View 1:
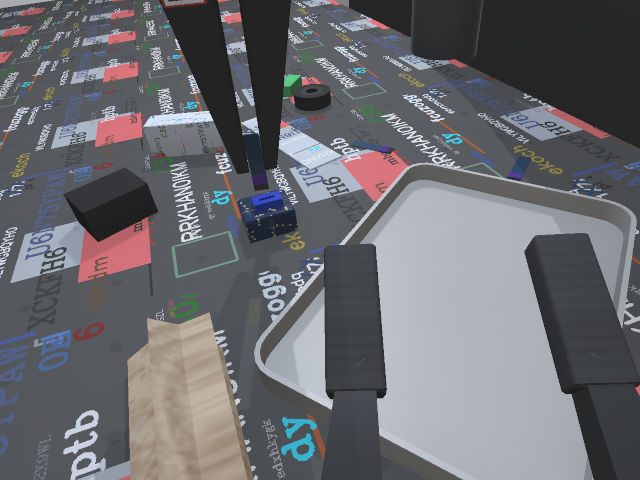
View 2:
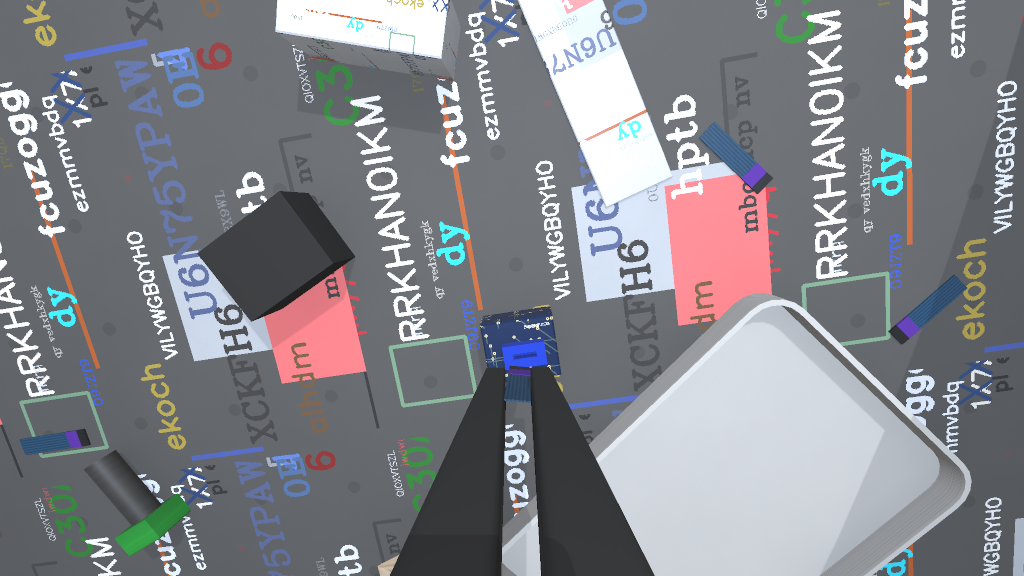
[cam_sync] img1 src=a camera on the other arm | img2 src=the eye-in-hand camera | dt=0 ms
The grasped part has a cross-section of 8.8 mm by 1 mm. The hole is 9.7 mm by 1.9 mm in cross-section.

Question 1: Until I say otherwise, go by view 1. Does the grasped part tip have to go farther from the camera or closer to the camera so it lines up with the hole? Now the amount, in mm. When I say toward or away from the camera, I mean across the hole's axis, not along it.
Farther, 2.2 mm

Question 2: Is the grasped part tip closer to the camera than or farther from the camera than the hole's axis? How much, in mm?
Closer, 2.2 mm

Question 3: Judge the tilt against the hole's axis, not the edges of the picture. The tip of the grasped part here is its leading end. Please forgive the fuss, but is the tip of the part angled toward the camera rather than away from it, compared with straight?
Yes

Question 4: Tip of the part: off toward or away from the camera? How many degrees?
Toward, 4°

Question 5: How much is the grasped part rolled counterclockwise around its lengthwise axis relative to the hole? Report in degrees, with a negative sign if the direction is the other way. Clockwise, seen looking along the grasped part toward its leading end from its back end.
-13

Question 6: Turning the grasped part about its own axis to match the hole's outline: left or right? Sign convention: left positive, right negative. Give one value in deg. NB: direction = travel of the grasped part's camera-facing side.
-13

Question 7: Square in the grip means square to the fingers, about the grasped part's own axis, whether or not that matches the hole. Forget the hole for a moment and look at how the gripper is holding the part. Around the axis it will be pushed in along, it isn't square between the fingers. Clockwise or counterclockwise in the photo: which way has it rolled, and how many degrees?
clockwise, 5 degrees
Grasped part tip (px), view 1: [262, 189]
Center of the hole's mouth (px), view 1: [266, 197]
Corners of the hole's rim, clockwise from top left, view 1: [258, 199], [273, 195], [274, 196], [259, 200]
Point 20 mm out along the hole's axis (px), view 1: [261, 170]
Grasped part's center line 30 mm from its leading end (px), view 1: [252, 143]
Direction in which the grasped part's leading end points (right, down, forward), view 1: [0.11, 0.80, 0.59]
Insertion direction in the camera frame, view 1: [0.08, 0.77, 0.63]
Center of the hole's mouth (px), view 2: [524, 355]
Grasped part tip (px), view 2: [520, 367]
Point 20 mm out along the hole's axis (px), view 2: [524, 373]
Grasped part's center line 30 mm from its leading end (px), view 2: [517, 394]
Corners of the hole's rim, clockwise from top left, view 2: [513, 355], [535, 352], [536, 356], [513, 359]
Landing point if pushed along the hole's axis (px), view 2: [520, 361]
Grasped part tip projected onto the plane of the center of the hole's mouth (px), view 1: [264, 200]

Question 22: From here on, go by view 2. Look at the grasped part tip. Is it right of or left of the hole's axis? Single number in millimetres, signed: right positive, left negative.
-1.7

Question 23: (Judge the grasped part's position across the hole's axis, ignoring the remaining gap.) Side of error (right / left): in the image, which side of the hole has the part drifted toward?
Left
